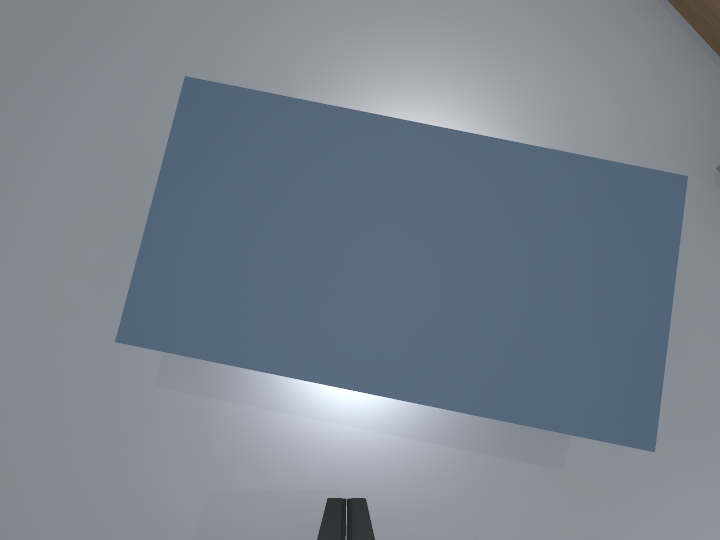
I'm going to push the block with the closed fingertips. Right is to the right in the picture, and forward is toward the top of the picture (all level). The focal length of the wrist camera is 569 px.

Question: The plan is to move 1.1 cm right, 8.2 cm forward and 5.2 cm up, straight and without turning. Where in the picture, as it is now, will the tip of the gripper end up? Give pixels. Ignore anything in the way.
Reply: [408, 105]

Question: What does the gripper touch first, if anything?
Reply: The block

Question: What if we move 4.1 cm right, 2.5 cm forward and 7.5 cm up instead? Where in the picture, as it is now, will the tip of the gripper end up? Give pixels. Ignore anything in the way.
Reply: [673, 460]

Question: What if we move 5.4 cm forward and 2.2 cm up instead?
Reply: [346, 283]
